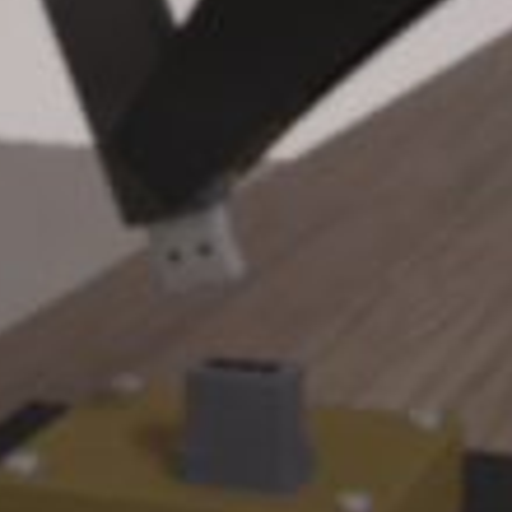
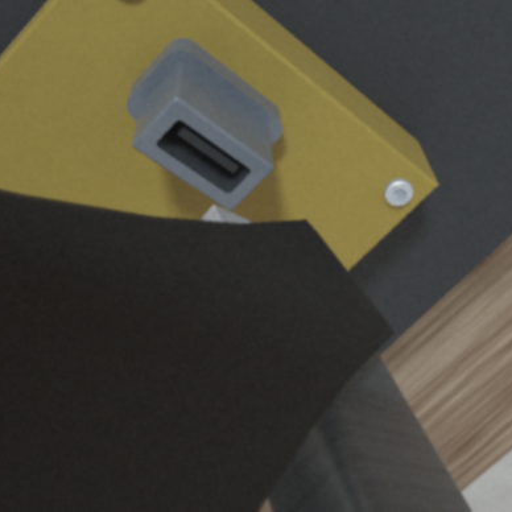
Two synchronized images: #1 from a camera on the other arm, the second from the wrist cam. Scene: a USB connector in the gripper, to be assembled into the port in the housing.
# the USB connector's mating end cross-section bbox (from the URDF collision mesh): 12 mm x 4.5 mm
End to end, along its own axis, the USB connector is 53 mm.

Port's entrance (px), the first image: (243, 366)
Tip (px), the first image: (206, 282)
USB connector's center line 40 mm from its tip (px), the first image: (116, 32)
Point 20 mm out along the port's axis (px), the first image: (240, 242)
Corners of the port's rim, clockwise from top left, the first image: (200, 367), (212, 357), (286, 365), (275, 375)
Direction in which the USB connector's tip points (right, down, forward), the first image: [0.30, 0.87, 0.39]
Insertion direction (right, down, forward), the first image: [0.00, 0.92, 0.40]
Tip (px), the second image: (238, 232)
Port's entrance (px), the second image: (204, 158)
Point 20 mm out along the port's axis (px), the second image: (200, 238)
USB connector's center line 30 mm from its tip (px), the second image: (329, 416)
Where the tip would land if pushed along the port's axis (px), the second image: (237, 182)
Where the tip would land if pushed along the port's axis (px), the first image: (209, 362)
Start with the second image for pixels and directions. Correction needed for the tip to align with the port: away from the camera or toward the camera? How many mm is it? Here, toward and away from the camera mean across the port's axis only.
Toward, 4 mm
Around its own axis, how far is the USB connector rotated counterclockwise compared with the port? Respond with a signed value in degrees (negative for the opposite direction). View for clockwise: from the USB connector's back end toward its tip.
+1
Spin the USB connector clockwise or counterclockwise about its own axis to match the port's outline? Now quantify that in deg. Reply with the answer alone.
Clockwise, 1°
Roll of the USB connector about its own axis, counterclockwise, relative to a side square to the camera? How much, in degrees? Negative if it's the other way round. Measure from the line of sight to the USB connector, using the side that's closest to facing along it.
+31
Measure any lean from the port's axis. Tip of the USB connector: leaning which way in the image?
Left
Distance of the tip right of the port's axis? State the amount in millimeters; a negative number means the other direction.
+4
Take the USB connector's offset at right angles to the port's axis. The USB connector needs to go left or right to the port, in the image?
Left
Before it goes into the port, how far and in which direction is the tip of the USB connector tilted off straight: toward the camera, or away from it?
6° toward the camera
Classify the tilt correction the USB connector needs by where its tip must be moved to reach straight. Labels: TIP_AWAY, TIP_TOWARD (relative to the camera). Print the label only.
TIP_AWAY
